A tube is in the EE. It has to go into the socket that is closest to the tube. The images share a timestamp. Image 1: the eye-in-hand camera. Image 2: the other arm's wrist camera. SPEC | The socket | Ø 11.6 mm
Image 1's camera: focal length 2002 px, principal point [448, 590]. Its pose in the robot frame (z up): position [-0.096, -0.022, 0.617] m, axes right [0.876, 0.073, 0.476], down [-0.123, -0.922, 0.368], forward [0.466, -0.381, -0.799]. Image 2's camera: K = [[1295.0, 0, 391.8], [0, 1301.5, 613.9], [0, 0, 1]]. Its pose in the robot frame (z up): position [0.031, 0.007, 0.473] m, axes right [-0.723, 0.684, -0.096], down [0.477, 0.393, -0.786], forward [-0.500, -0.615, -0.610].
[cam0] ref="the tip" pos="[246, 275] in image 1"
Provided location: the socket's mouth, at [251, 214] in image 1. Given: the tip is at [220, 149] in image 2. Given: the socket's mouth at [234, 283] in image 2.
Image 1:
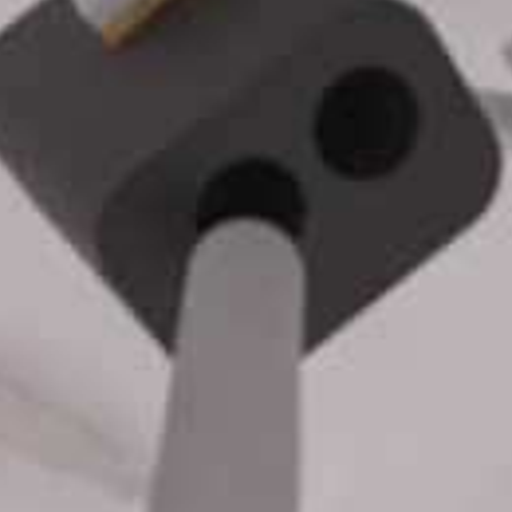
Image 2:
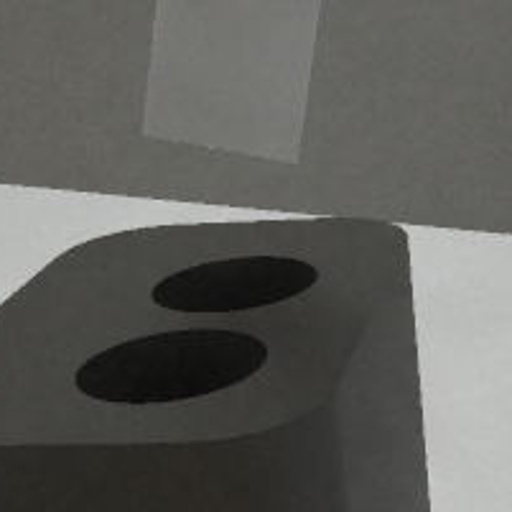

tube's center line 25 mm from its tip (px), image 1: [238, 364]
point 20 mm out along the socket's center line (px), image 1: [324, 276]
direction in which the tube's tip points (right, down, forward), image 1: [-0.06, -0.44, 0.90]
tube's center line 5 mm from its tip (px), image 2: [230, 72]
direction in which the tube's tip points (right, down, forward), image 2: [-0.17, 0.93, 0.31]
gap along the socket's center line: 7.9 mm
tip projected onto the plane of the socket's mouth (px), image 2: [237, 262]
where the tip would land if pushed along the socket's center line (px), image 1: [220, 251]
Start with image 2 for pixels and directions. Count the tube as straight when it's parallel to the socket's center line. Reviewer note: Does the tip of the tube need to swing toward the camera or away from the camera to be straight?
The tip needs to swing 12.2° away from the camera.
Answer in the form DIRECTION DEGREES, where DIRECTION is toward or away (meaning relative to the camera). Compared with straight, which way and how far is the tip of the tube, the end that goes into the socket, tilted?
toward 12.2
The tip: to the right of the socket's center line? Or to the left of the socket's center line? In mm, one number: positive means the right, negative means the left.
0.4
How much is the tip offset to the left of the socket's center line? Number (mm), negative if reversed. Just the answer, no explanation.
-0.4
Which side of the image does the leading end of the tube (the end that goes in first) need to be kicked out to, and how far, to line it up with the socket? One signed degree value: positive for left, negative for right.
-16.9°
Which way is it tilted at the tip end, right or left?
left
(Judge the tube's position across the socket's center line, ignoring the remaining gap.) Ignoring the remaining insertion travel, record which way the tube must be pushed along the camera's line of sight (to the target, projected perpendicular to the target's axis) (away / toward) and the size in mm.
Toward, 4.7 mm
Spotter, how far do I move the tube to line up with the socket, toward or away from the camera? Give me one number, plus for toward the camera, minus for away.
+4.7 mm
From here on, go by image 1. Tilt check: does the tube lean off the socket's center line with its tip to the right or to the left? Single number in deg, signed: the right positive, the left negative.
20.6
